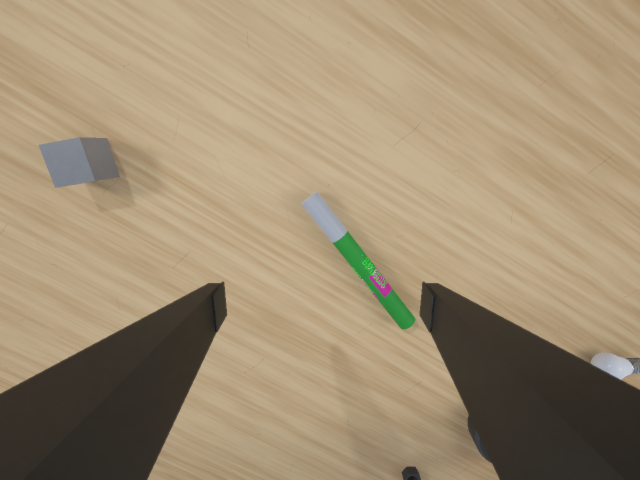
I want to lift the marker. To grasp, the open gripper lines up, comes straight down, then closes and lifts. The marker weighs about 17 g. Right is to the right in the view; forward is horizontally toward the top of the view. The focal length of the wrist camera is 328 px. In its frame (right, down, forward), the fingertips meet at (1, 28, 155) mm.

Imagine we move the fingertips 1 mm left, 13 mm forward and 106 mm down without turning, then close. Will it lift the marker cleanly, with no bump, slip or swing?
No

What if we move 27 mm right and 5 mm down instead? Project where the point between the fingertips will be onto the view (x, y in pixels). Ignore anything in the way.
(378, 294)

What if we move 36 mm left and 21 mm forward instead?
(243, 255)

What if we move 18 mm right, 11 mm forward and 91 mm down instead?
(348, 229)

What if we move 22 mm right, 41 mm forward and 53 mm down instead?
(360, 195)
